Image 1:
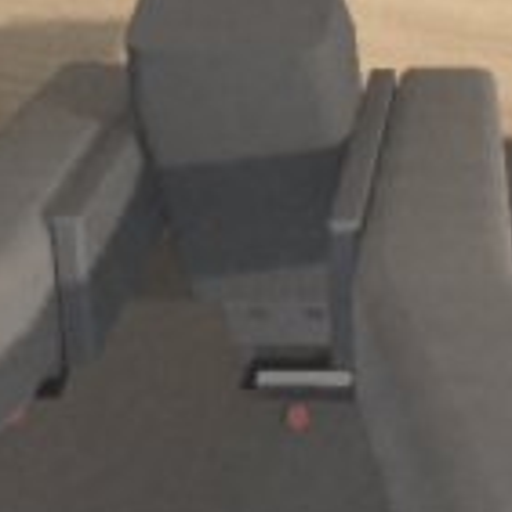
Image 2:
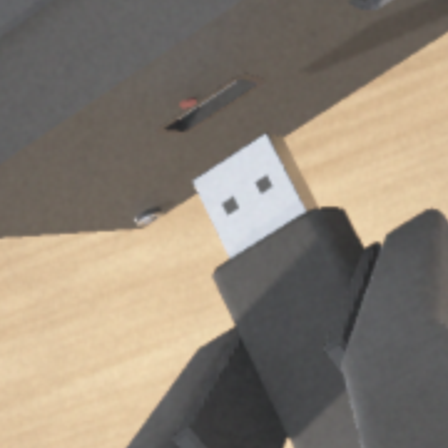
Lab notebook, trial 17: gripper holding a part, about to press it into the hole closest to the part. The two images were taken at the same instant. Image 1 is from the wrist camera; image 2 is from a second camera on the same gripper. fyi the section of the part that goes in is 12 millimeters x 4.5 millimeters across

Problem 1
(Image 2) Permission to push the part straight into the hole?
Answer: Yes. It's lined up and straight, so guide it straight in.
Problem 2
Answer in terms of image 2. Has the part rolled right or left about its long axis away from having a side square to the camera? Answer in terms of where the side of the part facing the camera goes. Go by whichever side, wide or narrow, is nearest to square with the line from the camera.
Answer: left
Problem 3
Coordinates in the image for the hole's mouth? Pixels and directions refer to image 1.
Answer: (305, 365)
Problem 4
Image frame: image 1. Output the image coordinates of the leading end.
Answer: (296, 323)
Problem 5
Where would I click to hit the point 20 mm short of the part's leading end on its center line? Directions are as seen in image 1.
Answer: (272, 202)
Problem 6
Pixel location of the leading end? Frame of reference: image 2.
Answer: (237, 157)
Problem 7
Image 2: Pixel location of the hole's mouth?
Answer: (211, 105)
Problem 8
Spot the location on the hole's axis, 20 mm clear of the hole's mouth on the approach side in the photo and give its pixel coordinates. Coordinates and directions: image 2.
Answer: (277, 238)
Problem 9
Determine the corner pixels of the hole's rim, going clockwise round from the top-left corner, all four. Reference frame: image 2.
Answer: (162, 129), (239, 77), (259, 82), (185, 131)
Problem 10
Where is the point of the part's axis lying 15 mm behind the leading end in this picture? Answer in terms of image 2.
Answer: (288, 259)
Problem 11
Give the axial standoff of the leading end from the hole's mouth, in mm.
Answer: 7.9
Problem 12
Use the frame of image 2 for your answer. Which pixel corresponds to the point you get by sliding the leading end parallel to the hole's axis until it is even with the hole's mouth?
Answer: (211, 105)
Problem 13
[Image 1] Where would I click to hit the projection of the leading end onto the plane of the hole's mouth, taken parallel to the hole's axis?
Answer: (305, 365)
